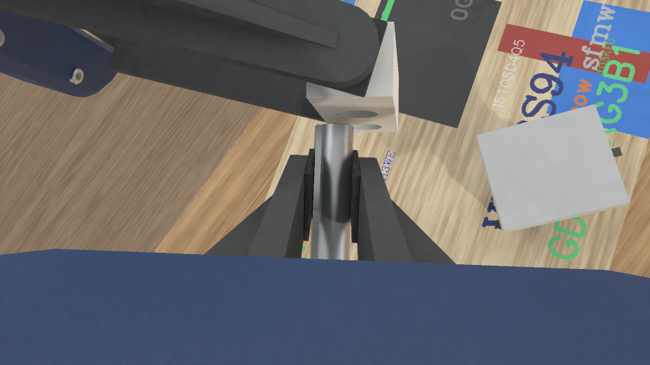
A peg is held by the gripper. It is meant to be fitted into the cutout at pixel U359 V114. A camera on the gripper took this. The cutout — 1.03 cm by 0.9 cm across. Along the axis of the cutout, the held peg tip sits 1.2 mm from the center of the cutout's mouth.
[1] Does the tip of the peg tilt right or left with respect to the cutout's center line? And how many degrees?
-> Right, 1°
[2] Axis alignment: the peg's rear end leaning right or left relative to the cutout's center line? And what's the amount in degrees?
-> Left, 1°
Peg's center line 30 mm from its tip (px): [332, 243]
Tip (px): [337, 126]
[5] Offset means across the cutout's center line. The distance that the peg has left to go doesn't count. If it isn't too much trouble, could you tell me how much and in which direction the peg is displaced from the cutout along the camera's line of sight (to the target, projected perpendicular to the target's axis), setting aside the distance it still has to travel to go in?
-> 9.7 mm away from the camera
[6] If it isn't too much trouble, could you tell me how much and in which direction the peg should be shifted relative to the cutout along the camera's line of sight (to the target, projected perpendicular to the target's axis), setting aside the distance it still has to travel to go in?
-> 9.7 mm toward the camera
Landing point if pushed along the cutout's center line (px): [337, 121]
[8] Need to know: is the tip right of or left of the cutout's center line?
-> Left
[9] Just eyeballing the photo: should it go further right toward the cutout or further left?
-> It should go further right.
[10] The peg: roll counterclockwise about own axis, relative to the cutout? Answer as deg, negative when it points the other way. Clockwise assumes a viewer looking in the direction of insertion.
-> -20
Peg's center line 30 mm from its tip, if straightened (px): [334, 243]
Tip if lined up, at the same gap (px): [359, 119]
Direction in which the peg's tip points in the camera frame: [0.04, -0.99, 0.09]
